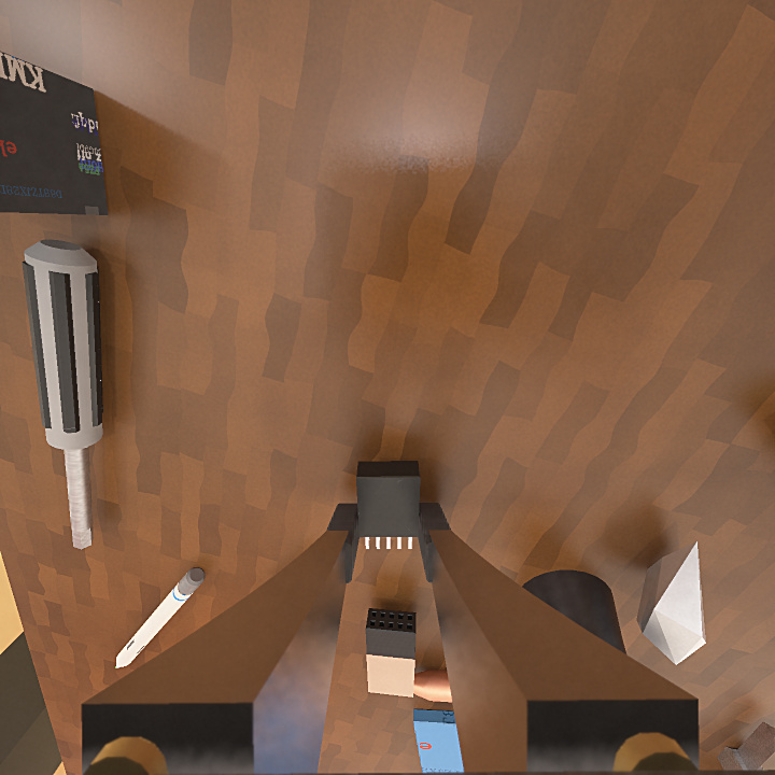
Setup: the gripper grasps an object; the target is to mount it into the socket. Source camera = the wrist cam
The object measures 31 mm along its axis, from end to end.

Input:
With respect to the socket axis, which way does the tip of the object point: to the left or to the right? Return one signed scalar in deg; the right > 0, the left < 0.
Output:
0
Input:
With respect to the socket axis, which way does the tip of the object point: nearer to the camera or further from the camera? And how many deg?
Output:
0 deg
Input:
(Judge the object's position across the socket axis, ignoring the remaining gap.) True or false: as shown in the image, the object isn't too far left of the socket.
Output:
False
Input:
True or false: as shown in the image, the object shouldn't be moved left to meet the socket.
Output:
True
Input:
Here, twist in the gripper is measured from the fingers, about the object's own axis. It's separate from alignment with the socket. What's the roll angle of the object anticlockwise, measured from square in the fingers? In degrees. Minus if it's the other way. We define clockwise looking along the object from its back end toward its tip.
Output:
0
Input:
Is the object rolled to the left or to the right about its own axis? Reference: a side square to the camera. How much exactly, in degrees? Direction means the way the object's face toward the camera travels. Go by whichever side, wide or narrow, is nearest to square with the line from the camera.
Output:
0 deg
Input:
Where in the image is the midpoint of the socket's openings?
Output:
(391, 620)
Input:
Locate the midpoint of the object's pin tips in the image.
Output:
(388, 543)
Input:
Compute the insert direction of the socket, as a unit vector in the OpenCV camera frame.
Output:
[0.01, 0.91, 0.42]
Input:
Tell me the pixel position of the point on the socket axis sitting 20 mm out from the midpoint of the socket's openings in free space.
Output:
(391, 584)
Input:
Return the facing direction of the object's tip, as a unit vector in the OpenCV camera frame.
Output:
[0.01, 0.91, 0.42]
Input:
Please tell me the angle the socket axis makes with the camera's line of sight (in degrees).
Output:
32 deg
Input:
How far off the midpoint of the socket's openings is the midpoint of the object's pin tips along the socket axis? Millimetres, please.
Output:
40.9 mm
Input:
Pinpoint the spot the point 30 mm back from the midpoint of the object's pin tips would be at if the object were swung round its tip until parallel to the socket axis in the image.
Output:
(388, 470)
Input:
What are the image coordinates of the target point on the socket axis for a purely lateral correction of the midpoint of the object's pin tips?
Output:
(391, 542)
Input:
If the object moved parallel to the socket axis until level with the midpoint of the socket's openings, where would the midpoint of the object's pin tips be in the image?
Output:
(389, 621)
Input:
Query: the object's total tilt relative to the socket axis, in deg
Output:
0 deg
